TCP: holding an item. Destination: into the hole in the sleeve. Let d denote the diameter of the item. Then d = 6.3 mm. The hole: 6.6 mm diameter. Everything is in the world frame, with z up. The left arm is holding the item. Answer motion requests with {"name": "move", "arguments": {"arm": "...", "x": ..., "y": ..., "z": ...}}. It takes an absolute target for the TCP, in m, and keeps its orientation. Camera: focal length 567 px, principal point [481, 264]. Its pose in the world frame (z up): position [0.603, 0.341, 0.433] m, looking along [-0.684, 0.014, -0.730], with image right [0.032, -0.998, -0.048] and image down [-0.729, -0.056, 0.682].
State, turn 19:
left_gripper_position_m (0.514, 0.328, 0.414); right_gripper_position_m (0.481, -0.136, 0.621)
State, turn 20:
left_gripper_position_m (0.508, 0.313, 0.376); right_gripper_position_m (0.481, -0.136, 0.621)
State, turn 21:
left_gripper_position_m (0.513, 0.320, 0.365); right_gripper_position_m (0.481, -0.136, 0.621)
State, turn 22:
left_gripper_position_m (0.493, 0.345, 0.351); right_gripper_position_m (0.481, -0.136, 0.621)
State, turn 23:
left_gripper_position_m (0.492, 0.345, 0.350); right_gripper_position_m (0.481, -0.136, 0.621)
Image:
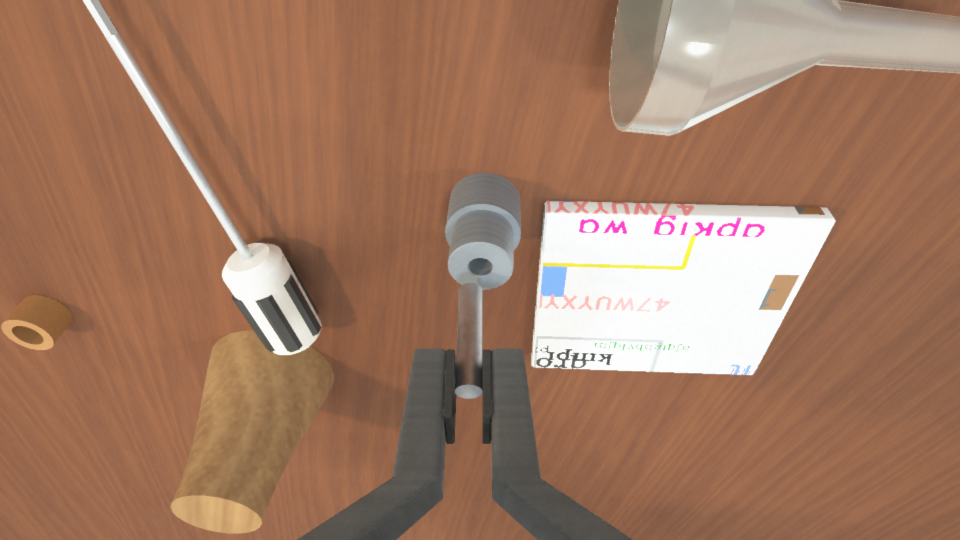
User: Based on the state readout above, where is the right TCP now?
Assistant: (0.481, -0.136, 0.621)
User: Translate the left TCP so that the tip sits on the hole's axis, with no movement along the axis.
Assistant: {"name": "move", "arguments": {"arm": "left", "x": 0.496, "y": 0.343, "z": 0.350}}
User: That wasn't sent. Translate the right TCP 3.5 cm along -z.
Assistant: {"name": "move", "arguments": {"arm": "right", "x": 0.481, "y": -0.136, "z": 0.586}}
